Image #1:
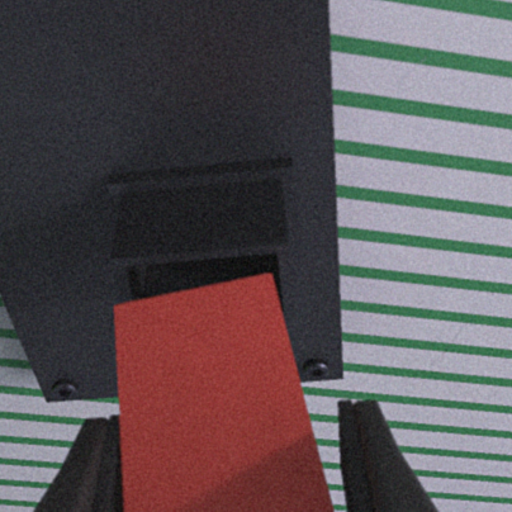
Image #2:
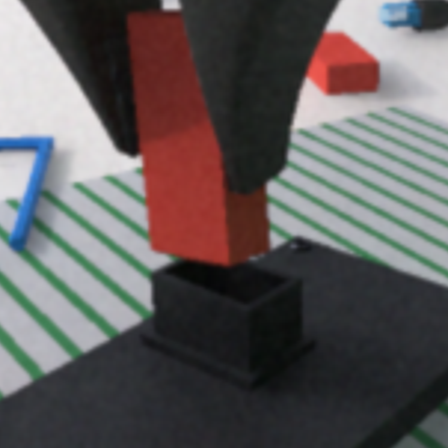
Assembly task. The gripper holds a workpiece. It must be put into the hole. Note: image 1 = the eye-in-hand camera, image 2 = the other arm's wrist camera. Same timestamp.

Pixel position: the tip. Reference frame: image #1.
[197, 310]

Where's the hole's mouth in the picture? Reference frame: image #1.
[206, 290]

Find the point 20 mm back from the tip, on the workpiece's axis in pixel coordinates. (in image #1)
[222, 467]

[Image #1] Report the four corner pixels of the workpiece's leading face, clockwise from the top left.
[119, 303], [266, 273], [270, 317], [132, 346]

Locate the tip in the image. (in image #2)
[210, 252]

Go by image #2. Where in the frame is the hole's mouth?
[225, 275]

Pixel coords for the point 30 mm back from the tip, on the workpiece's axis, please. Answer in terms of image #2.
[197, 93]

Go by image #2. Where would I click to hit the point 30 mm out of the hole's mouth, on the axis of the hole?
[220, 130]

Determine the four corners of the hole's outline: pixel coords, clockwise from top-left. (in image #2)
[161, 272], [206, 249], [289, 279], [246, 305]

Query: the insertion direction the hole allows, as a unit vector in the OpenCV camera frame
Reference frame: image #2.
[-0.02, 0.90, 0.44]

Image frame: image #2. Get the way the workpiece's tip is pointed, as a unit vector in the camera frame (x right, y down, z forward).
[0.04, 0.96, 0.28]

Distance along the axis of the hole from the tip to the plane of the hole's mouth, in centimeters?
0.7 cm

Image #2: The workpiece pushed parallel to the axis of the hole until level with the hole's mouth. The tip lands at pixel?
[212, 284]

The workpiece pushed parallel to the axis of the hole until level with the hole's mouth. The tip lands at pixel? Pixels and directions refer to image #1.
[199, 269]

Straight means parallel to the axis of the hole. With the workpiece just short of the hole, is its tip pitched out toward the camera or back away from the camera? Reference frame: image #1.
Out toward the camera

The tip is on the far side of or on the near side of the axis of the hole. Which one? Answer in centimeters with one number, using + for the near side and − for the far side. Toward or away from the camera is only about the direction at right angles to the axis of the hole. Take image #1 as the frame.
0.4

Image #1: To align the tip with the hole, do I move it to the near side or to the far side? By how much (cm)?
far side, 0.4 cm

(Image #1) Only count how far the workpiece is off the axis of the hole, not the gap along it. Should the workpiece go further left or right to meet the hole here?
right

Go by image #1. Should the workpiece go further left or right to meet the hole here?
right

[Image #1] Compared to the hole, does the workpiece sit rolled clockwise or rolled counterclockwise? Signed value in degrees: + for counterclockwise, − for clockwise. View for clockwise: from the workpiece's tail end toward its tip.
-1

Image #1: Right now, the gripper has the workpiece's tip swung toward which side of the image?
Left

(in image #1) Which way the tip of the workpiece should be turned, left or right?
It should be turned to the right.

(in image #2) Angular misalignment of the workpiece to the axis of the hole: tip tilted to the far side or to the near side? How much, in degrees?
near side, 11°

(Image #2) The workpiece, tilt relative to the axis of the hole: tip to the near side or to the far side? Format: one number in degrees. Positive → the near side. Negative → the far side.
11

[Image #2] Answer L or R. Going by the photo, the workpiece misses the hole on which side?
L
